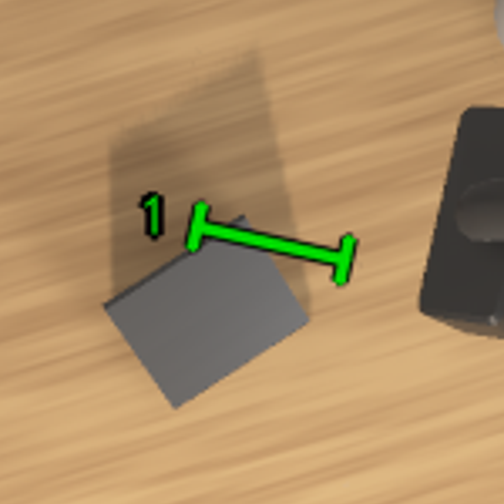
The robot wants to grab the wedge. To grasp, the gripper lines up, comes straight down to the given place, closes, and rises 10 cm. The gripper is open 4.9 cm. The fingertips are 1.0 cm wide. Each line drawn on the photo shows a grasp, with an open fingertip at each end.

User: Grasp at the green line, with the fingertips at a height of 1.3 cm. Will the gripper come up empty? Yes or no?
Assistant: Yes
